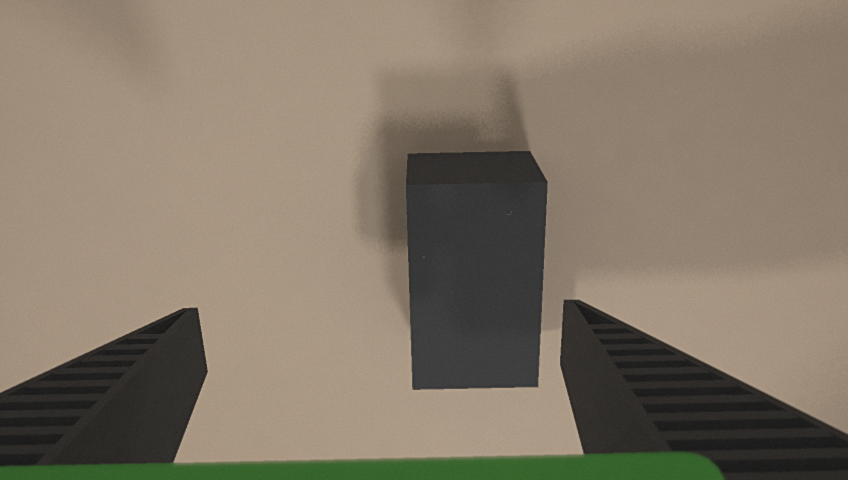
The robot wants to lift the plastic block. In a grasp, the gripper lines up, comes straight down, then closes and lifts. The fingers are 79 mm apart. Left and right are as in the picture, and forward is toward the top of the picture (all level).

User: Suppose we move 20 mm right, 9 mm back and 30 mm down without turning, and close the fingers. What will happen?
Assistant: The fingers miss it, and close on air.

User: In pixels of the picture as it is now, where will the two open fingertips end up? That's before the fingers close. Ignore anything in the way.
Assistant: (316, 312) and (615, 305)

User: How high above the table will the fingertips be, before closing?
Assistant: 37 mm

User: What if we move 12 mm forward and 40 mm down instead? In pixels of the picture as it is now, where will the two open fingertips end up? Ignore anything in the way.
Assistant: (240, 225) and (536, 219)

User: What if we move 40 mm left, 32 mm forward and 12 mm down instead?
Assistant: (19, 187) and (380, 179)
